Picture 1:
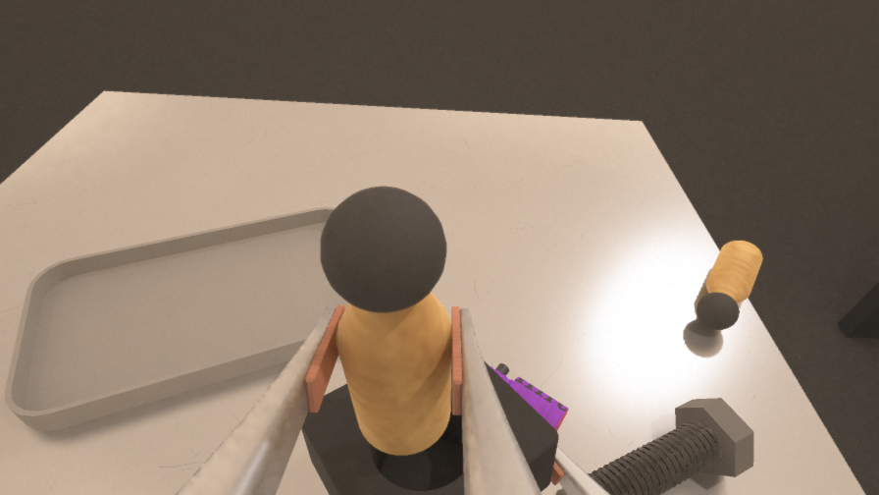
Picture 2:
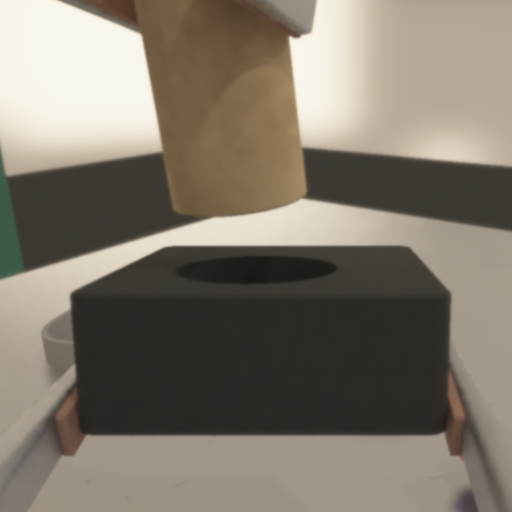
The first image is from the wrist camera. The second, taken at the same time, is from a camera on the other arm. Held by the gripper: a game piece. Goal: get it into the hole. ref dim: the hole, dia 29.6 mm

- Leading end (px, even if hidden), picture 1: [404, 409]
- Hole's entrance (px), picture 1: [423, 439]
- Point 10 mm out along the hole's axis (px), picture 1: [421, 416]
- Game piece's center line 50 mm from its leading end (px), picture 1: [389, 290]
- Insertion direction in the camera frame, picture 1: [0.03, 0.82, 0.57]
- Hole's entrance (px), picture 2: [257, 268]
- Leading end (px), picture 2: [241, 200]
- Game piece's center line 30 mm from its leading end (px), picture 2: [215, 29]
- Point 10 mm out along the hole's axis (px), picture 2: [256, 214]
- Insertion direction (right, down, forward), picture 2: [0.00, 0.99, 0.16]
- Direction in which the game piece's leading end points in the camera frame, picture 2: [0.09, 0.94, 0.32]
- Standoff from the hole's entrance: 12 mm
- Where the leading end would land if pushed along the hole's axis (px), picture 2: [242, 264]
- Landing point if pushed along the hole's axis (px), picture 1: [407, 436]
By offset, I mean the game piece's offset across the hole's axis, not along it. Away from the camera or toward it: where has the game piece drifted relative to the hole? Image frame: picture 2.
Away from it
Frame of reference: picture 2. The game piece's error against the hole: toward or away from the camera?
Away
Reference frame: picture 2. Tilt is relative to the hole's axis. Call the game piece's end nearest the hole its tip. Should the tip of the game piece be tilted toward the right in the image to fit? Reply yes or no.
no
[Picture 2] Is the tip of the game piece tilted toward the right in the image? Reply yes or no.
yes
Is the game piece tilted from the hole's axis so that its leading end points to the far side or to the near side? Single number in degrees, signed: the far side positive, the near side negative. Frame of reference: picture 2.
+9
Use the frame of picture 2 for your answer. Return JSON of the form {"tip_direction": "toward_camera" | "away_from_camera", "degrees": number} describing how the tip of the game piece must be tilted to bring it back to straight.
{"tip_direction": "toward_camera", "degrees": 9}
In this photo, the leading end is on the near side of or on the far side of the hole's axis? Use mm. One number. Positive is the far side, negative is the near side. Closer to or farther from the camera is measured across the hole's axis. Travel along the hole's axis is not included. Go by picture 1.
+1
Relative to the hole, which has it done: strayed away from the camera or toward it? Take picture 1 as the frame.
away
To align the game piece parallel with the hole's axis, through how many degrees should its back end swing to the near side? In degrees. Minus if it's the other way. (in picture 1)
-11
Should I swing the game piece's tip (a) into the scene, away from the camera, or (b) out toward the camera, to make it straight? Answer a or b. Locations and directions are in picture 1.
b
